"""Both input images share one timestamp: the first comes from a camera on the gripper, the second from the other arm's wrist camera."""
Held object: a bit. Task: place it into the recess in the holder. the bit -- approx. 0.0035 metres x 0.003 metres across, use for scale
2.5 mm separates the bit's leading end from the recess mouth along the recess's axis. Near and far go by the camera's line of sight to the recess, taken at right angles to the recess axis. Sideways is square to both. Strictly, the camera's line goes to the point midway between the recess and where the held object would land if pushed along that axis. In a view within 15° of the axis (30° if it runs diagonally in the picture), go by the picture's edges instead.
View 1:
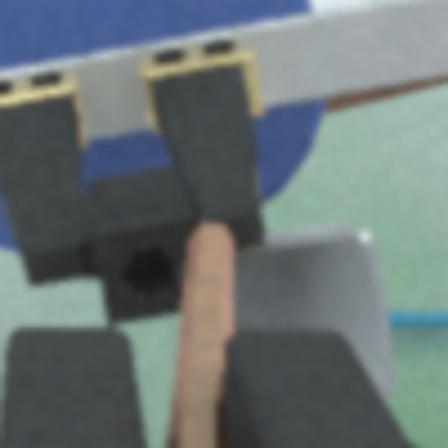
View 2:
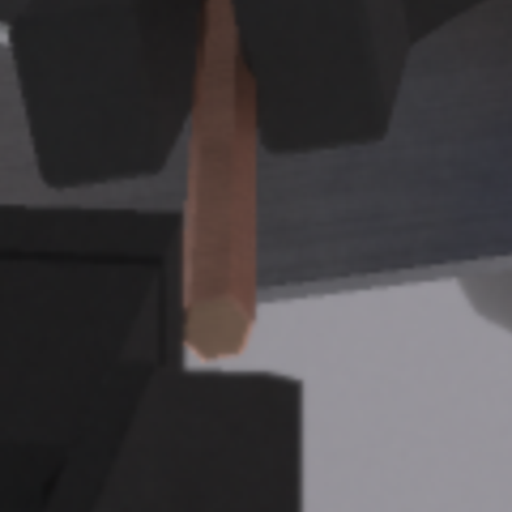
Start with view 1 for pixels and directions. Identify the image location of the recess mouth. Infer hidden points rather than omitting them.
(150,273)
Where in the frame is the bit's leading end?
(211,240)
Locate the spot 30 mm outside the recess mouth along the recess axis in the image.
(177,404)
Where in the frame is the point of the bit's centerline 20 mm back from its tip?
(205,335)
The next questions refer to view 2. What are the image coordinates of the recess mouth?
(87,293)
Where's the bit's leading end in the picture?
(216,329)
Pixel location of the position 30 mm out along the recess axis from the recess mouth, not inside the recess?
(194,82)
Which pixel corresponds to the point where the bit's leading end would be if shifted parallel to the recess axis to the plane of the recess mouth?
(208,352)
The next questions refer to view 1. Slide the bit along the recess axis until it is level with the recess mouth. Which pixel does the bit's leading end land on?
(208,233)
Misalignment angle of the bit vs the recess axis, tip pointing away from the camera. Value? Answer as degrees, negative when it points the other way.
-2
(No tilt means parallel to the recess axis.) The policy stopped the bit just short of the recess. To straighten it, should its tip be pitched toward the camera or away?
Its tip should be pitched away from the camera.
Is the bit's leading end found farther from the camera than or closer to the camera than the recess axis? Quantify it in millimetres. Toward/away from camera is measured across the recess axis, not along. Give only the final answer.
1.8 mm closer
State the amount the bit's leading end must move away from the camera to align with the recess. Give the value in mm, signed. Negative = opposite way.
1.8
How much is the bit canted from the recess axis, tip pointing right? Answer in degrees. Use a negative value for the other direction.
8
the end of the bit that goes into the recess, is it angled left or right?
right
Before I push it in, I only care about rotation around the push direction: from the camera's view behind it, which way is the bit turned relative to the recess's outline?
Clockwise
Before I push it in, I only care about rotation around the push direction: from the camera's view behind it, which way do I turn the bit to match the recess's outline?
Counterclockwise
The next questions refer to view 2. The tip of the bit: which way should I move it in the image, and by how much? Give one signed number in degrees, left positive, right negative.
8°
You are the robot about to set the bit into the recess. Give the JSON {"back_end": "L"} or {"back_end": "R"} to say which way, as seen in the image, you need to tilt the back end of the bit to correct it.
{"back_end": "R"}
